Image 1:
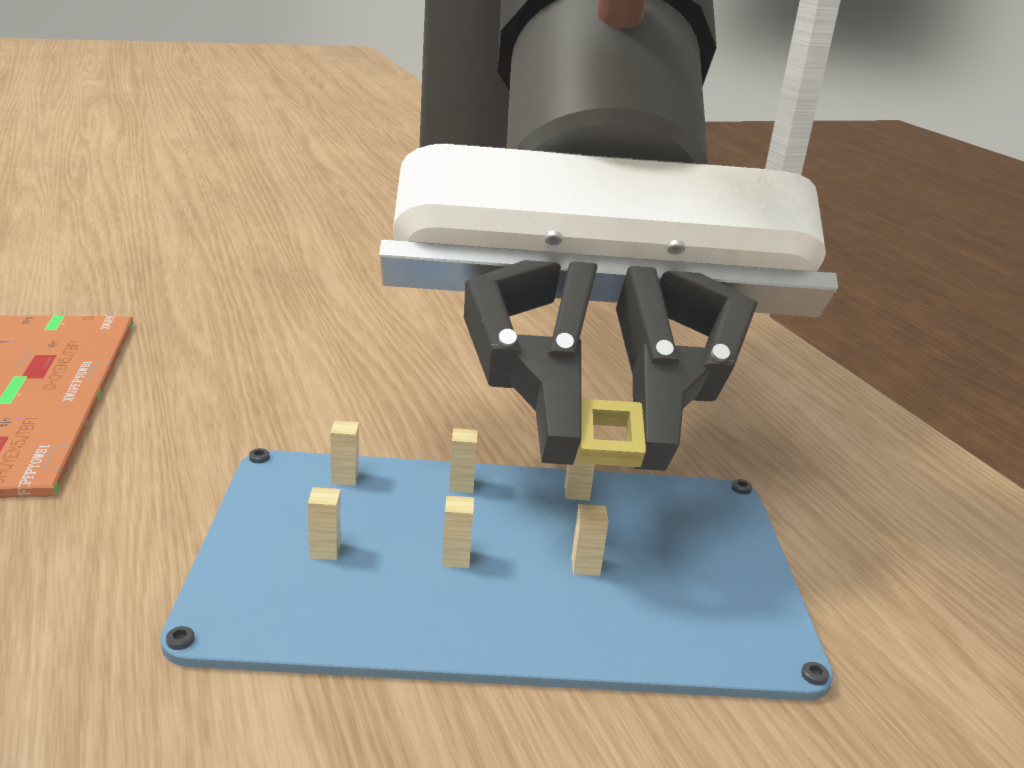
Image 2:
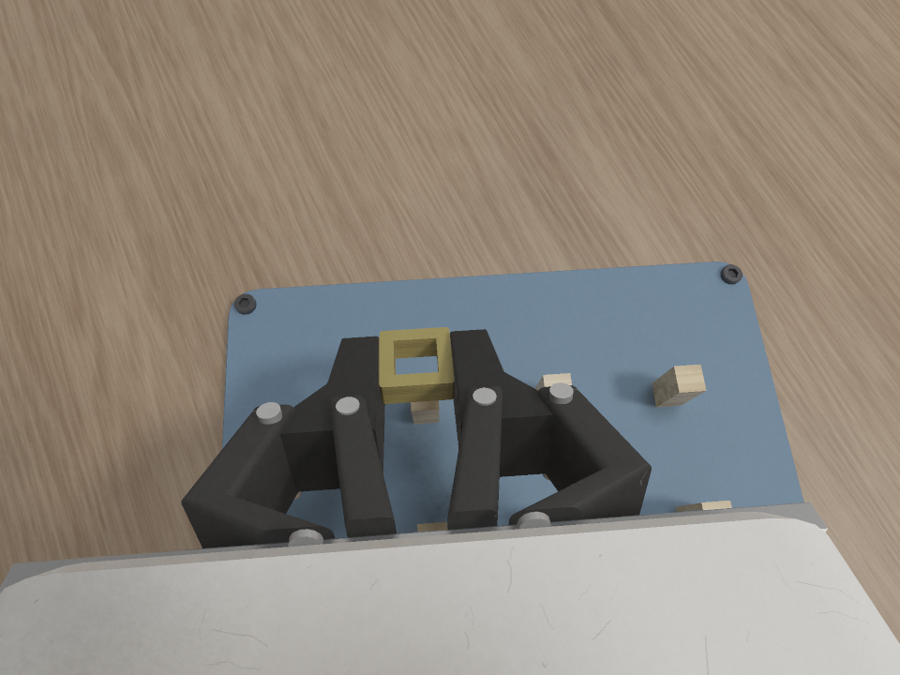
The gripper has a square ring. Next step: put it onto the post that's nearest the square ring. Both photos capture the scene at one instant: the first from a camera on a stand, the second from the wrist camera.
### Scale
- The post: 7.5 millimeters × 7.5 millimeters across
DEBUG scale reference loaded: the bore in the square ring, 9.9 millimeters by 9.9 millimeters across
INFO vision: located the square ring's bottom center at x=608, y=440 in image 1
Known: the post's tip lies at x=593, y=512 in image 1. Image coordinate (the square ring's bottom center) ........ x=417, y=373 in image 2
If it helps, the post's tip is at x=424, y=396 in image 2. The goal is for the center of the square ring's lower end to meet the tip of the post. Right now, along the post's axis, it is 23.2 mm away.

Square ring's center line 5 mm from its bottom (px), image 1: x=611, y=428
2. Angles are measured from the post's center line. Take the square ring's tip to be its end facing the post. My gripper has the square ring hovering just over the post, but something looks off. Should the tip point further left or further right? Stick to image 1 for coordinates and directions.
Further right.
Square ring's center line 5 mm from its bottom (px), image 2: x=416, y=360
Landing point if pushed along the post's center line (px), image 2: x=420, y=396
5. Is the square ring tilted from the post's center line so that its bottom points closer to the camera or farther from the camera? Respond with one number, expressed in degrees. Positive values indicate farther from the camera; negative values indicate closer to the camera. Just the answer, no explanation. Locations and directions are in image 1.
+22
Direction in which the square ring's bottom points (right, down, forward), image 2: [0.01, 0.65, 0.76]
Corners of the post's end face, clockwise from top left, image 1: x=578, y=504, x=605, y=505, x=608, y=521, x=580, y=520
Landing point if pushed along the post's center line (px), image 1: x=597, y=513
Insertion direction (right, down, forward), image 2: [-0.02, 0.33, 0.95]
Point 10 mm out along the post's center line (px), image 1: x=597, y=482
